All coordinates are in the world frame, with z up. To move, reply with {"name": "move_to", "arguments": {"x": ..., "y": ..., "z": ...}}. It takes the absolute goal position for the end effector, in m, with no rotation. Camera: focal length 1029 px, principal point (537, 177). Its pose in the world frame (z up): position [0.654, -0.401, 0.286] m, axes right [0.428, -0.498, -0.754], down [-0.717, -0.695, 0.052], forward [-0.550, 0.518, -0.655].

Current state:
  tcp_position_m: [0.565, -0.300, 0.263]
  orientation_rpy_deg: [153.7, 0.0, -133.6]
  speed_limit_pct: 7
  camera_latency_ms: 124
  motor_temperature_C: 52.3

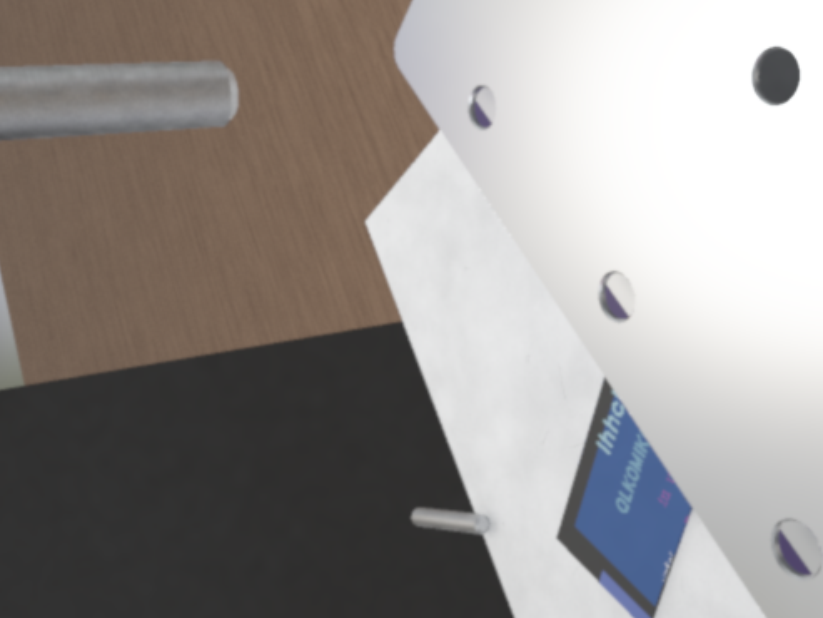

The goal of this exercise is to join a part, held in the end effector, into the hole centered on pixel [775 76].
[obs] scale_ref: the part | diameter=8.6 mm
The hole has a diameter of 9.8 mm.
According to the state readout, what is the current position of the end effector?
[0.565, -0.300, 0.263]
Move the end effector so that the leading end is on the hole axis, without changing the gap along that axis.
{"name": "move_to", "arguments": {"x": 0.581, "y": -0.314, "z": 0.263}}
